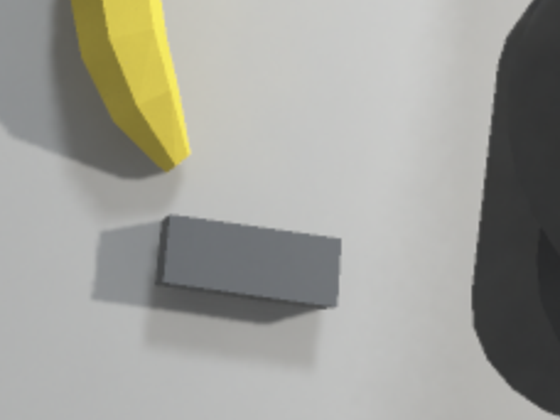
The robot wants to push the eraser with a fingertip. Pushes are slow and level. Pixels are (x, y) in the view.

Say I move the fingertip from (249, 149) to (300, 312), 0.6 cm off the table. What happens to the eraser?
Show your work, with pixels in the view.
In the view, it goes mostly down.
The center of mass is at (246, 262).
The push's line passes right of the center of mass.
Pushing down, right of the center of mass, turns it clockwise.
Answer: It slides, and turns clockwise by about 35° (seen from above).
